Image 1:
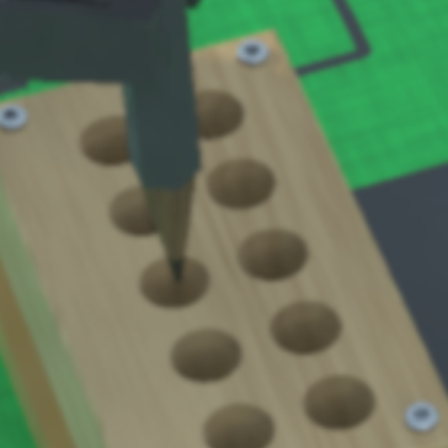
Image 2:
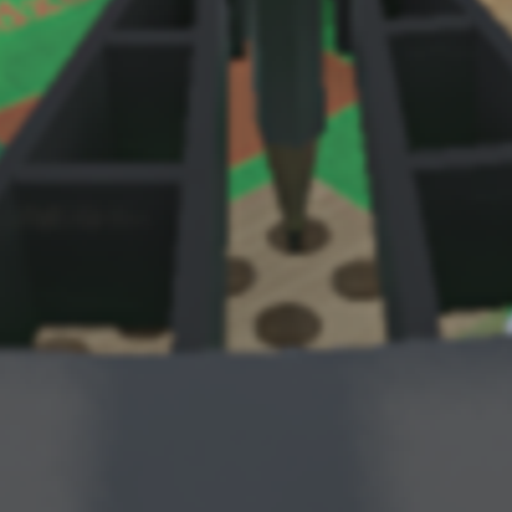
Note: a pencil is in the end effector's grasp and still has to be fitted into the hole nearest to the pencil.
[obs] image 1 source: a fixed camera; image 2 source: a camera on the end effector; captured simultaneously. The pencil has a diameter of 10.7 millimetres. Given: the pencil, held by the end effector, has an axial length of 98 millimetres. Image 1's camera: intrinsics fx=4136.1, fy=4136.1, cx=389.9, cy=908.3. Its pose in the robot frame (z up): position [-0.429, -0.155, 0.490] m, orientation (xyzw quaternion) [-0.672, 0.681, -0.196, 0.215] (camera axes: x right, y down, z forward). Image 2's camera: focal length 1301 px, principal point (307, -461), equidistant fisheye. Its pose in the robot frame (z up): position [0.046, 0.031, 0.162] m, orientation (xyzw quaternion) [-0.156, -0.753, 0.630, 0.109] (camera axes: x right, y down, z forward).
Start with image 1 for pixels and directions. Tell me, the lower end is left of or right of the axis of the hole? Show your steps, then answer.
Lower end at (178, 280), hole at (206, 355)
Gap along the axis ≈ 18.1 mm
Pushed straight in, it lands at (186, 359)
Its miss has a component of 19.6 px left
Scale that way ≈ 6.49 px/mm
Offset = 19.6 / 6.49 = 3.0 mm
Final answer: Left

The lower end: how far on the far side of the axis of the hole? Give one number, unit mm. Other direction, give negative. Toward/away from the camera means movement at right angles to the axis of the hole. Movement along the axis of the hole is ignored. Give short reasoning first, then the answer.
Image 1: lower end at (178, 280), hole at (206, 355)
Image 2: lower end at (294, 254), hole at (287, 325)
Let g be the gap along the axis, d the offset away from image 1's camera, and s the offset to the right in image 1
s ≈ -3.0 mm
In image 1 it looks 11.6 mm out along the axis: 0.66 g + 0.75 d = 11.6
In image 2 it looks 11.0 mm out along the axis: 0.71 g - 0.29 d + 0.64 s = 11.0
Solving: g = 18.0 mm, d = -0.4 mm
Final answer: -0.4
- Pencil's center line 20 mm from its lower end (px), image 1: (168, 188)
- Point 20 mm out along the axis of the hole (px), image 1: (197, 266)
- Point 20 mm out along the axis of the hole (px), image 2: (282, 235)
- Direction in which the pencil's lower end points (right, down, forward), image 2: [0.02, 0.98, 0.18]
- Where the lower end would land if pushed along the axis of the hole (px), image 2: (299, 336)
